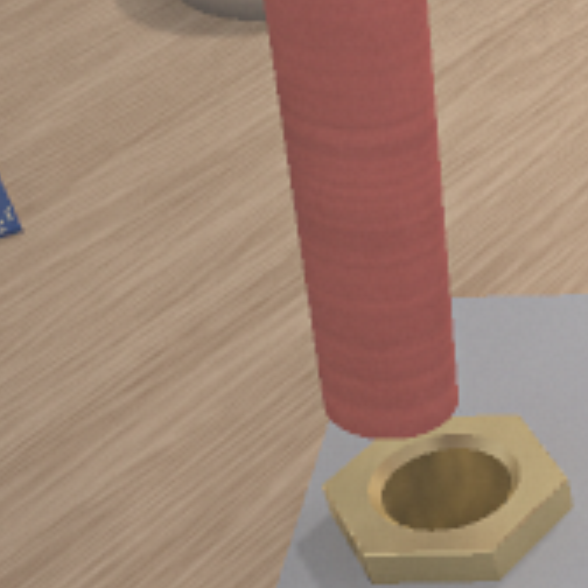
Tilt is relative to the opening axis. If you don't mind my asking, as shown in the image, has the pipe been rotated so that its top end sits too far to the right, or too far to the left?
Its top end sits 7° too far to the right.
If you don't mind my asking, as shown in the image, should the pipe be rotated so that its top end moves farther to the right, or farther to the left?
Its top end should move 7° farther to the left.
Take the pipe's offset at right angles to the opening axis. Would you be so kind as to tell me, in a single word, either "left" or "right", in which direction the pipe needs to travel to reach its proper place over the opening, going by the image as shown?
right
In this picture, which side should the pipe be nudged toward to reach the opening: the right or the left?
It should be nudged toward the right.
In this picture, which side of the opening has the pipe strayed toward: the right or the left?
It has strayed toward the left.
